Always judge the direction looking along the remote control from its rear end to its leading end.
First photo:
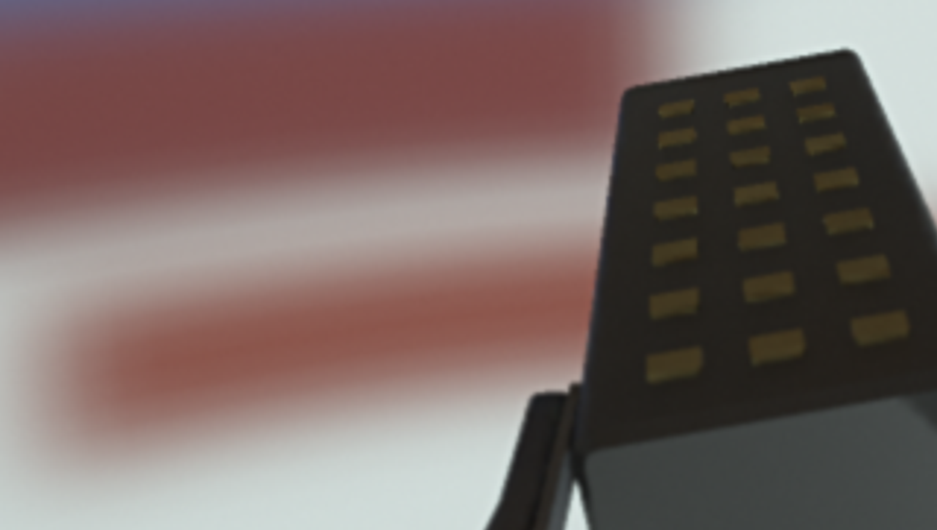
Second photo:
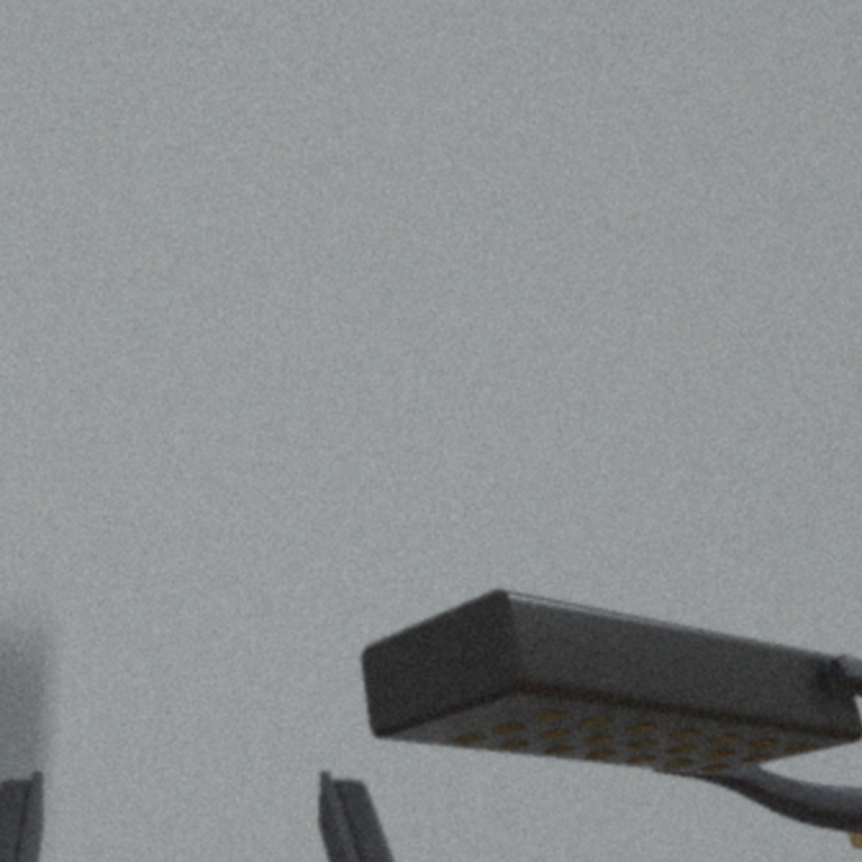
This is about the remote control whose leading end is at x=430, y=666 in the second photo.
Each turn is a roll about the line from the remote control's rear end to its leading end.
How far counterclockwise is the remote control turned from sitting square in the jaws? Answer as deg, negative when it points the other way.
10
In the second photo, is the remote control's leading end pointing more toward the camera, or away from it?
Toward
